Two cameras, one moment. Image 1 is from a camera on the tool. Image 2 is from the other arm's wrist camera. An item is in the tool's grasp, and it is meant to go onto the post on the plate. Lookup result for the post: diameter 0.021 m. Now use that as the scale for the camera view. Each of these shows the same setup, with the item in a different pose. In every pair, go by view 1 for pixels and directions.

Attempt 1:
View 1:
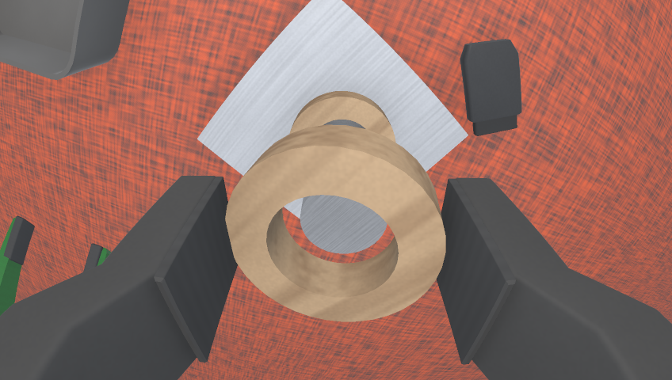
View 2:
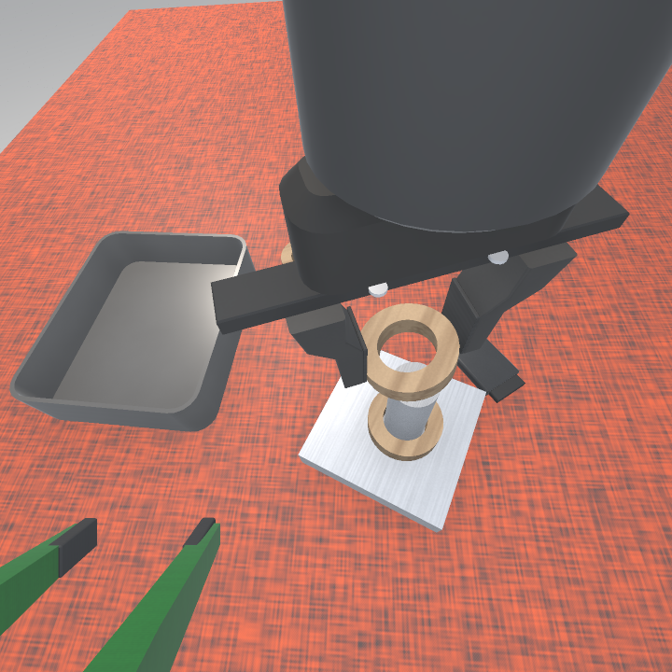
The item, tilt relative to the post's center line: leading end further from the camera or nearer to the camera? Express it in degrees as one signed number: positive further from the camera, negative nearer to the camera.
1
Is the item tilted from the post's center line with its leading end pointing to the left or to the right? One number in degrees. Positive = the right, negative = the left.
9
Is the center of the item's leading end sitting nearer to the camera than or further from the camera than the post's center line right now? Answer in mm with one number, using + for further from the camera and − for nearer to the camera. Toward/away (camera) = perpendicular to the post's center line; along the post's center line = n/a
-8.1
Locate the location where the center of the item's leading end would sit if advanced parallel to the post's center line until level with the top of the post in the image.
x=338, y=191
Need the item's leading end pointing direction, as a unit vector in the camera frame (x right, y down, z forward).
[0.15, -0.49, 0.86]
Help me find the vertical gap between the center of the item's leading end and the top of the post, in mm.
10.8

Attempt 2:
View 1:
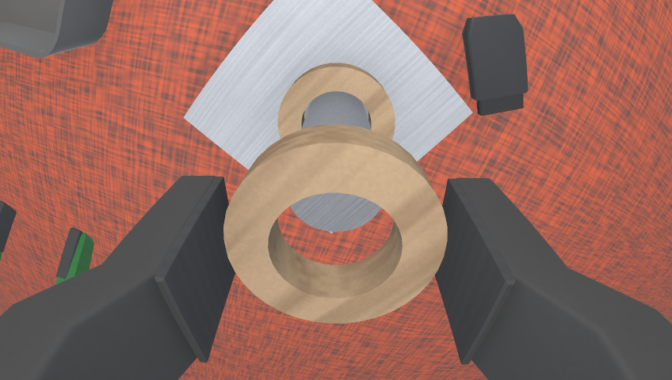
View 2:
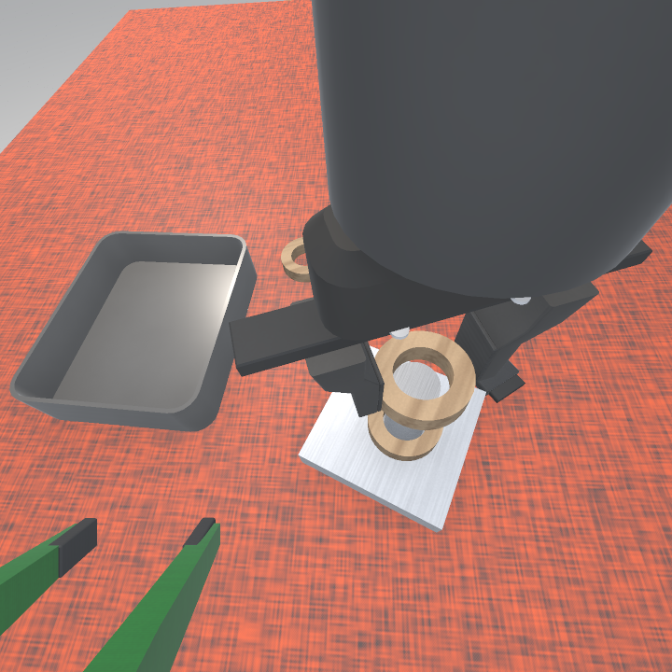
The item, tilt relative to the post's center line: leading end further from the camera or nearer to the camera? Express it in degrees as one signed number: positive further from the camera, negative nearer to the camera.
3
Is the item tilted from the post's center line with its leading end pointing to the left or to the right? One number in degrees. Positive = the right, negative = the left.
1
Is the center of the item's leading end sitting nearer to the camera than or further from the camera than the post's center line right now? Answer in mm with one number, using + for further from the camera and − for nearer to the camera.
3.0
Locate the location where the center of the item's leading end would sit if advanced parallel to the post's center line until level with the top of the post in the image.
x=335, y=203
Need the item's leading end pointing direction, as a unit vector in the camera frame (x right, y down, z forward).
[0.01, -0.46, 0.89]
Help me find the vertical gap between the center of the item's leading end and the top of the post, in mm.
6.0

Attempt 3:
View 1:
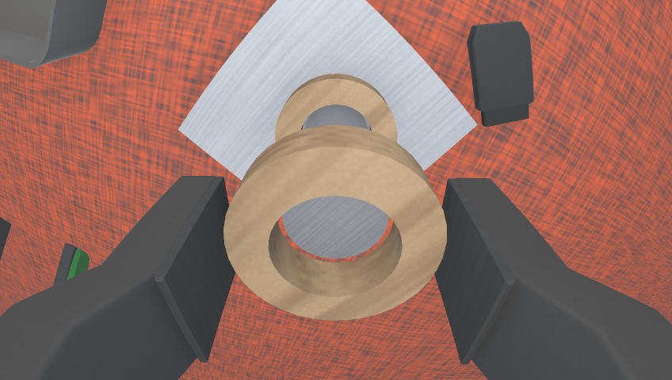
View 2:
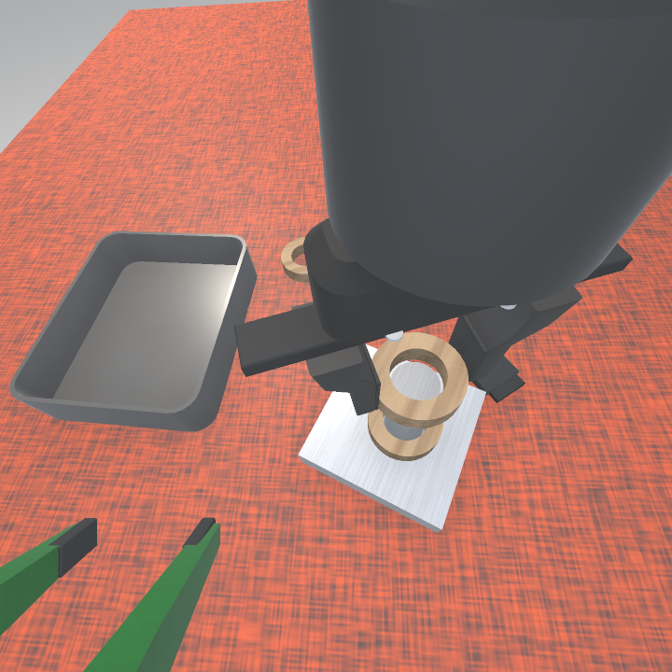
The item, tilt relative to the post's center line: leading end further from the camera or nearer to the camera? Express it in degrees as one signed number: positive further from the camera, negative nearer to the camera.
0
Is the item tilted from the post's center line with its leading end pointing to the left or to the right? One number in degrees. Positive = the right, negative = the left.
0
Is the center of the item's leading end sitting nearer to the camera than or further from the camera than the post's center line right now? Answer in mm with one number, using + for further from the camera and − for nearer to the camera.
0.0
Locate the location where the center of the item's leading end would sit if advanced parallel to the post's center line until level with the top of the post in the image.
x=335, y=219
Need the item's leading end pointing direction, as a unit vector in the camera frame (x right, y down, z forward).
[0.00, -0.50, 0.86]
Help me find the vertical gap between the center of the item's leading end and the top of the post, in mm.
0.1
